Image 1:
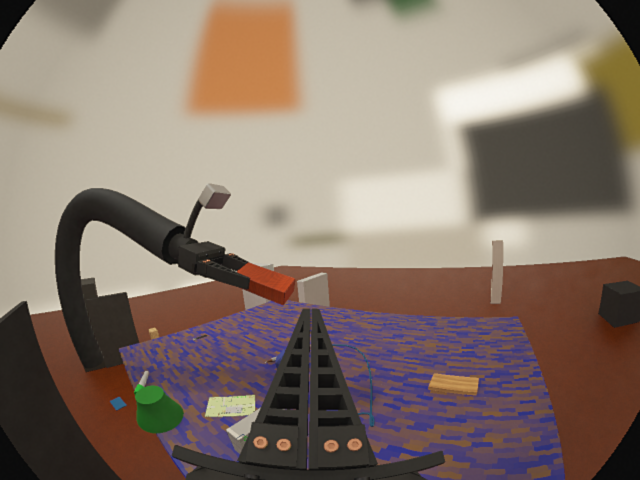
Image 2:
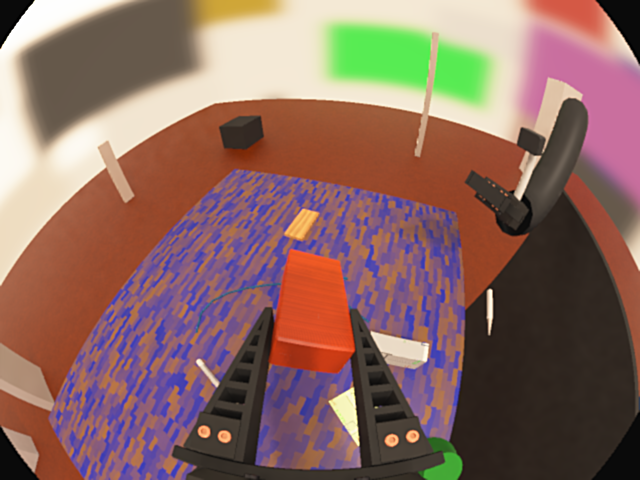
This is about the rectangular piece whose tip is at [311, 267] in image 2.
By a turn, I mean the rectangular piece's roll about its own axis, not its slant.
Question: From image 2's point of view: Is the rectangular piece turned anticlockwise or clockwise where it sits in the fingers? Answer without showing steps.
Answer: clockwise
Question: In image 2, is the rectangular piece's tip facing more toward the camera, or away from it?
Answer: away
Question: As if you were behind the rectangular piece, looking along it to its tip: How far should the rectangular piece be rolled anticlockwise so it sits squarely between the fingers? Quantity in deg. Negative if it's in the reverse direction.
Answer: 15
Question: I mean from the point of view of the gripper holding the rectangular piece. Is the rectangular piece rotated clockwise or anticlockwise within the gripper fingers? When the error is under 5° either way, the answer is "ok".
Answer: clockwise
